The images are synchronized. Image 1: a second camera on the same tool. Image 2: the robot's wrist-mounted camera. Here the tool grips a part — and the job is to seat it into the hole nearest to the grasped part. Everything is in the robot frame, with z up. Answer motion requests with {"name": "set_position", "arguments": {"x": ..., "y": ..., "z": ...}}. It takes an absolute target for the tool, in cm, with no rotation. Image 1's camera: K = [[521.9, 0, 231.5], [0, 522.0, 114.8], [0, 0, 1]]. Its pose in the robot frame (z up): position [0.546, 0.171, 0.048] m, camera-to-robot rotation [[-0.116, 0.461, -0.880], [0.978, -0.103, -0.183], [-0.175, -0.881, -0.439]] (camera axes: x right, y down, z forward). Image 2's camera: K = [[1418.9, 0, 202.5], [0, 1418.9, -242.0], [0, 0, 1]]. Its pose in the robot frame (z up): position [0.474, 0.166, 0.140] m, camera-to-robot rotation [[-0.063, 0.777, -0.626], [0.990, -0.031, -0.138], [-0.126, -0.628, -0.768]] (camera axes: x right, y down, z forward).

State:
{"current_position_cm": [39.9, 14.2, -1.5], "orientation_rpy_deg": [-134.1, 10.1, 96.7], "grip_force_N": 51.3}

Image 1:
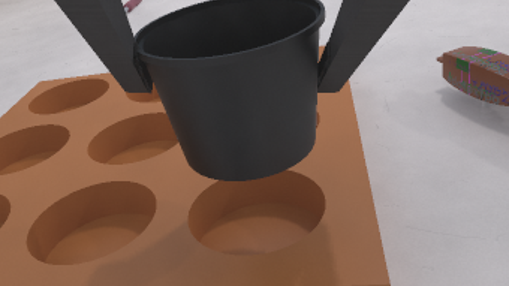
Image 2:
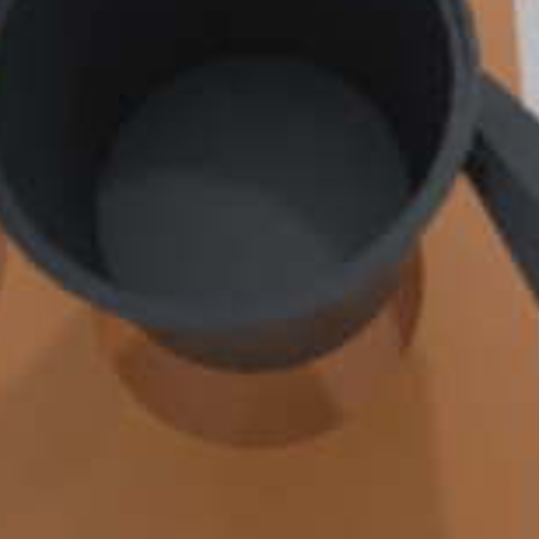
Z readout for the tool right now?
-1.5

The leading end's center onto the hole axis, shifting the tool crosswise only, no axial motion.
{"name": "set_position", "arguments": {"x": 39.9, "y": 14.0, "z": -1.5}}
